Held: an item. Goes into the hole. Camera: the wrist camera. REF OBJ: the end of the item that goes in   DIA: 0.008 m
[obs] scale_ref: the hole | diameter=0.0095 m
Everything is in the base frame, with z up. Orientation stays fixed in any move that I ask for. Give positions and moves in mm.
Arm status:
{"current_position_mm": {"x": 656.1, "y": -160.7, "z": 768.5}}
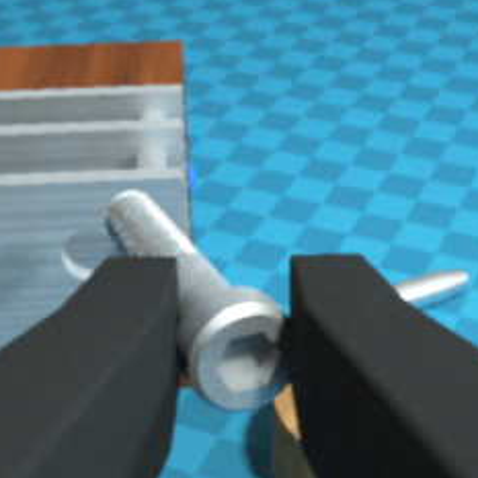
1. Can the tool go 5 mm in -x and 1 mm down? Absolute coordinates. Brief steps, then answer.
Now at {"x": 656.1, "y": -160.7, "z": 768.5}
Move by {"x": -5.0, "y": 0.0, "z": -1.0}
x: 656.1 - 5.0 = 651.1
y: -160.7 + 0.0 = -160.7
z: 768.5 - 1.0 = 767.5
So: {"x": 651.1, "y": -160.7, "z": 767.5}
